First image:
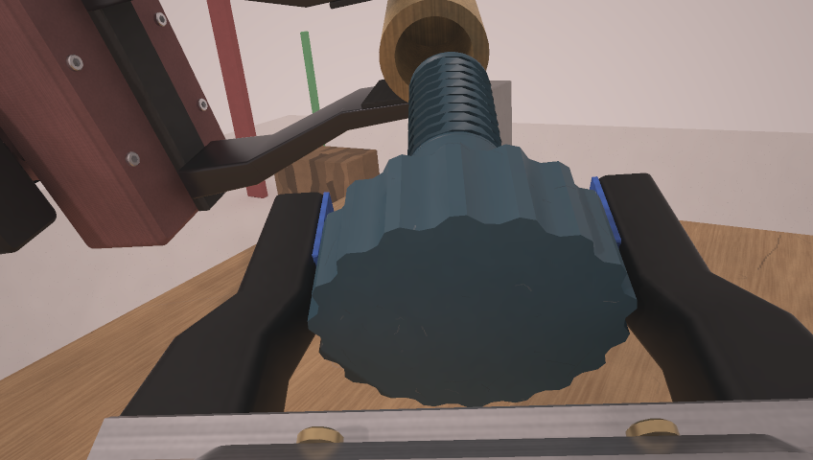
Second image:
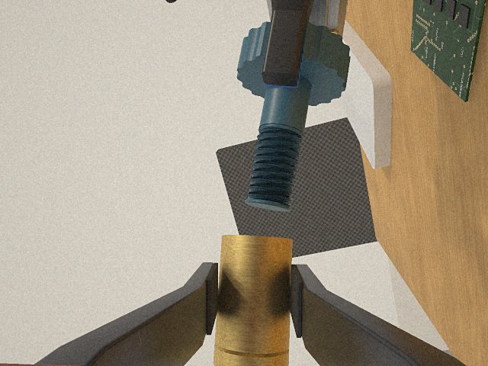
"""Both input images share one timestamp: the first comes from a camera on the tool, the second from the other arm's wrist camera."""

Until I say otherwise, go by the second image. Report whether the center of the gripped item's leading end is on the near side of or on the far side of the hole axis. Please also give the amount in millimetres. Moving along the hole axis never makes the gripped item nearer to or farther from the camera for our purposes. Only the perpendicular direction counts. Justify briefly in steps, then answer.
The second image: tip at (267, 207), hole at (256, 237)
The first image: tip at (449, 88), hole at (433, 57)
Let g be the gap along the axis, d the offset away from the second image's camera, and s the offset to the right in the second image
s ≈ 3.8 mm
In the second image it looks 12.8 mm out along the axis: 1.0 g - 0.05 d = 12.8
In the first image it looks 3.2 mm across the axis (right is positive): 0.99 d + 0.14 s = 3.2
Solving: g = 12.9 mm, d = 2.7 mm
So: 2.7 mm to the far side
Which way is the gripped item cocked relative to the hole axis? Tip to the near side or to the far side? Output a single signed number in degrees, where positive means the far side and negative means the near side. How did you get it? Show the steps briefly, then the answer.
Tip at (267, 207)
50 mm back along its center line: (287, 95)
If it were straight, that would be at (272, 95)
The difference has a component of 1.4 px to the near side
At about 1.01 px/mm, that's 1.4 / 1.01 = 1.4 mm
Its back end leans asin(1.4 / 50) = 2° that way, so its tip points to the far side
So: +2
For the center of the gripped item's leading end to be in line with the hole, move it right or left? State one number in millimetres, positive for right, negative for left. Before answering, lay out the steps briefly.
Tip at (267, 207), hole at (256, 237)
Gap along the axis ≈ 12.9 mm
Pushed straight in, it lands at (266, 238)
Its miss has a component of 9.3 px right
Scale that way ≈ 2.47 px/mm
Offset = 9.3 / 2.47 = 3.8 mm
So: -3.8
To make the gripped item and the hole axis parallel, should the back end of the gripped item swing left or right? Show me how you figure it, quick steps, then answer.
Tip at (267, 207)
50 mm back along its center line: (287, 95)
If it were straight, that would be at (272, 95)
The difference has a component of 15.1 px right
At about 2.28 px/mm, that's 15.1 / 2.28 = 6.6 mm
Its back end leans asin(6.6 / 50) = 8° that way, so its tip points left
So: Left
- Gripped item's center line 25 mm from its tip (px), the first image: (454, 150)
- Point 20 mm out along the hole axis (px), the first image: (435, 87)
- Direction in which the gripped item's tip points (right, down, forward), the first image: [0.02, -0.71, 0.71]
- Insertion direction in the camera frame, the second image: [-0.06, 0.98, -0.19]
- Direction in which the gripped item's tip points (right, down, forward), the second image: [-0.19, 0.97, -0.15]
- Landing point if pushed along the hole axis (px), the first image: (446, 68)
